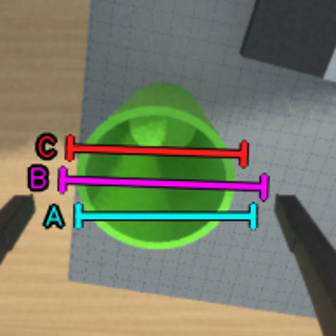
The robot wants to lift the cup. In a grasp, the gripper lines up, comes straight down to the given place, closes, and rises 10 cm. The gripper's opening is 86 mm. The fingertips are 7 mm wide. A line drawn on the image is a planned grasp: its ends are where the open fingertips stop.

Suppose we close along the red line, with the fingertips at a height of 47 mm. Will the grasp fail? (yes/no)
no
